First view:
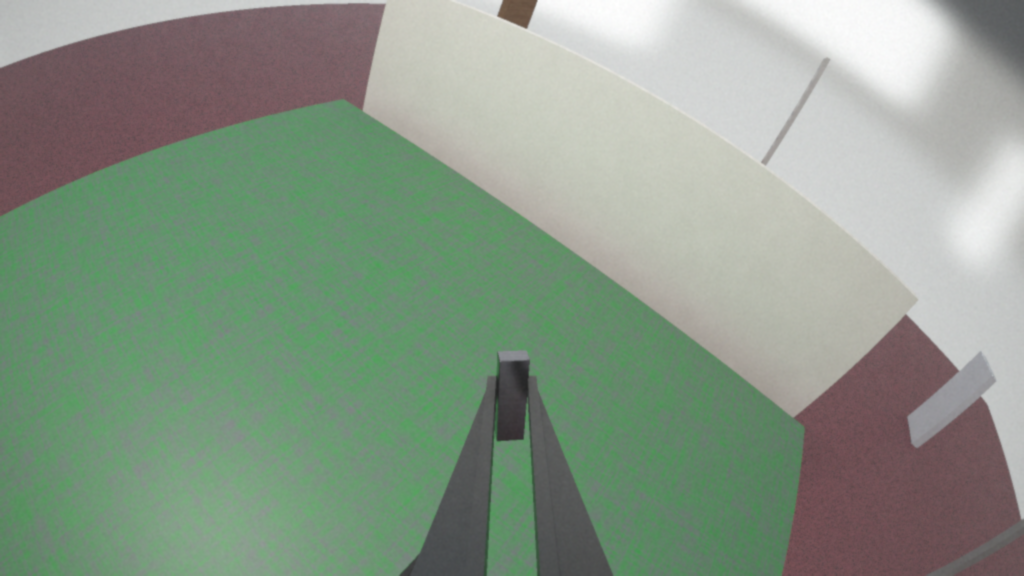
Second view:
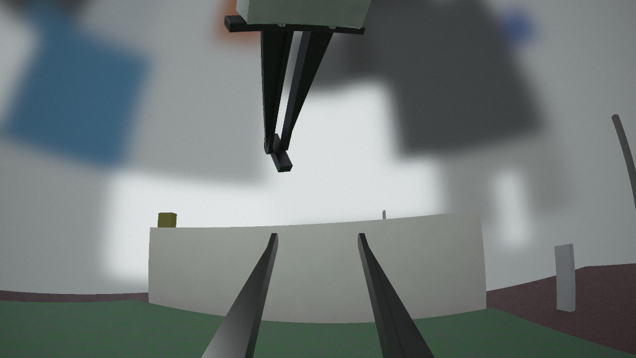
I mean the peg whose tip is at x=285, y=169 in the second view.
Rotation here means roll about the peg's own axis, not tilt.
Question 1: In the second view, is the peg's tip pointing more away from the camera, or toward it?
toward
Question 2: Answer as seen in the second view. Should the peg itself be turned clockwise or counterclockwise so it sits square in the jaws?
counterclockwise
